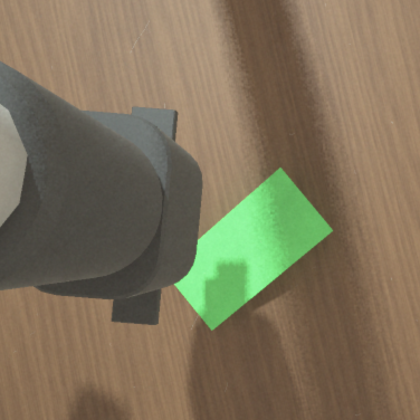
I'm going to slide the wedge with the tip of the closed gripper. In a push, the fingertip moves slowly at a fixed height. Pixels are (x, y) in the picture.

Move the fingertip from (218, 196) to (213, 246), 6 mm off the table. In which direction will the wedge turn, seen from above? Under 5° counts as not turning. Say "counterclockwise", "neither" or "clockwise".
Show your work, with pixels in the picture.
In the picture, it goes mostly down.
The center of mass is at (262, 237).
The push's line passes left of the center of mass.
Pushing down, left of the center of mass, turns it counterclockwise.
Answer: counterclockwise
